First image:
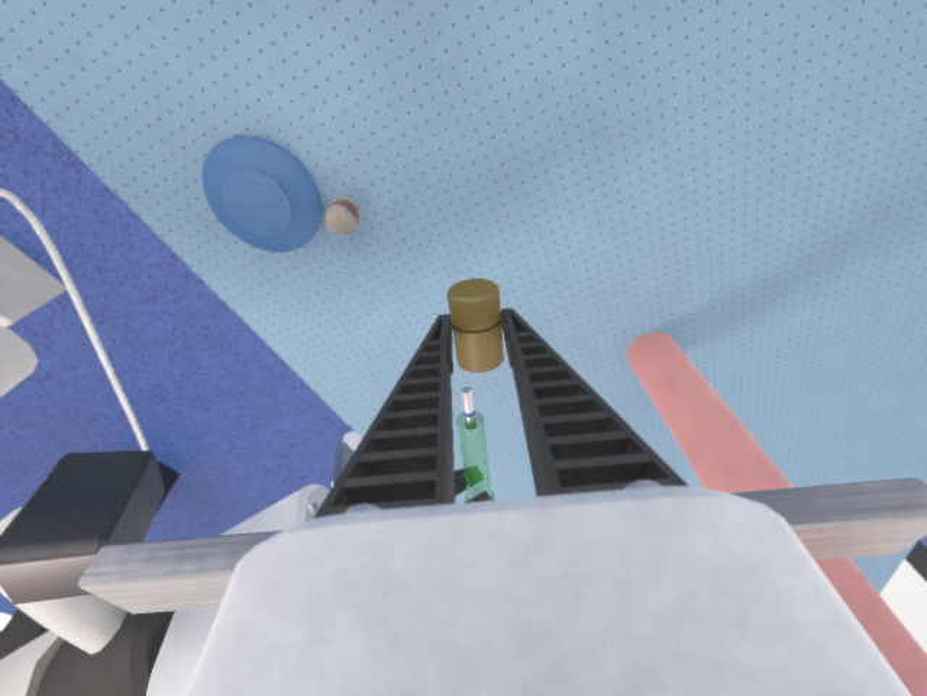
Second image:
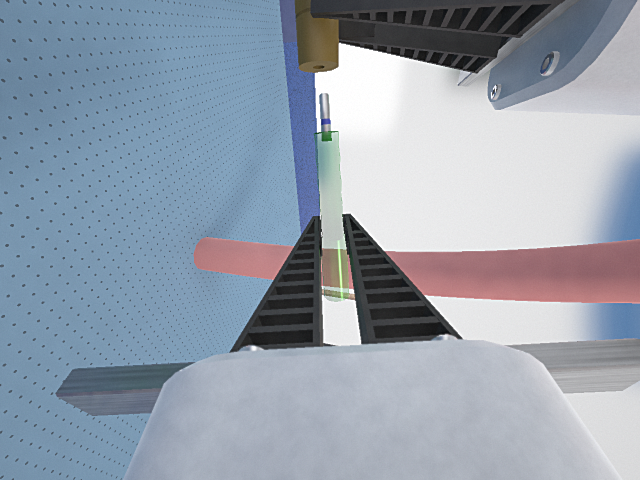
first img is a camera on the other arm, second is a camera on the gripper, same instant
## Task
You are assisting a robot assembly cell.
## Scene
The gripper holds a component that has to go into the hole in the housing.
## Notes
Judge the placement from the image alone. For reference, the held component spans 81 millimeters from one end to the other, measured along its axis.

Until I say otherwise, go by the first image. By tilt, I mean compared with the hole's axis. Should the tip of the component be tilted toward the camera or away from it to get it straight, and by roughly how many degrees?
Toward the camera, 2°

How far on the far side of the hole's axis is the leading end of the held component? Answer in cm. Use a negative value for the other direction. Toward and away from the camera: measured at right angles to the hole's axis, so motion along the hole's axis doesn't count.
-0.3

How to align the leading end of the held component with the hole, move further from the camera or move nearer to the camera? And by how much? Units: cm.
Further, 0.3 cm

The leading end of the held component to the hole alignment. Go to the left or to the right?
Right

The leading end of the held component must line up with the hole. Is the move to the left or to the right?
Right
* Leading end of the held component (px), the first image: [466, 389]
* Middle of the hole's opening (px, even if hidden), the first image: [480, 358]
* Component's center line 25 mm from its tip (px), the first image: [473, 446]
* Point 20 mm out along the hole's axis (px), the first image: [485, 406]
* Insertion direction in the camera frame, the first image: [-0.11, -0.83, -0.54]
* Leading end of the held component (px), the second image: [323, 93]
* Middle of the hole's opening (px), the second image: [318, 67]
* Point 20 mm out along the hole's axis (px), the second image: [321, 127]
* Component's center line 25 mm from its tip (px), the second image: [328, 167]
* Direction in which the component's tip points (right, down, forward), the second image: [-0.08, -0.94, -0.32]
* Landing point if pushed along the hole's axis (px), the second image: [322, 61]
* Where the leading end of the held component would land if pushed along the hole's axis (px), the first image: [462, 365]
